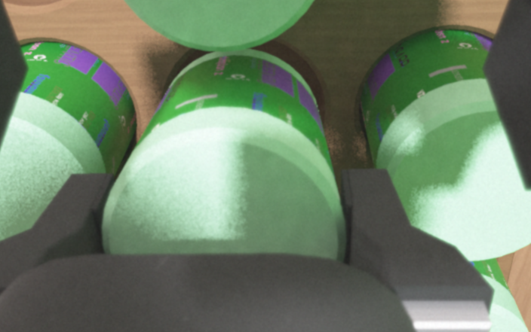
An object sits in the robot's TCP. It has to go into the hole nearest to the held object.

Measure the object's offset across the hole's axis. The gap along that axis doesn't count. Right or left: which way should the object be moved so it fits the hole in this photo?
right
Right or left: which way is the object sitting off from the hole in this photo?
left
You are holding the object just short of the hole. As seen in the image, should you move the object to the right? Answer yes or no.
Yes
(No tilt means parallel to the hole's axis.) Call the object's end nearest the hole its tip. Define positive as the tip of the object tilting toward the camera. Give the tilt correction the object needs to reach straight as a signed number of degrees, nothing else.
8
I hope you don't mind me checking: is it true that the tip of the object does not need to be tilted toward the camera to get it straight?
No
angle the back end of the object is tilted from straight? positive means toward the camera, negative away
+8°
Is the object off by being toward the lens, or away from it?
Toward the lens, 2 mm.
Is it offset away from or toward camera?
Toward
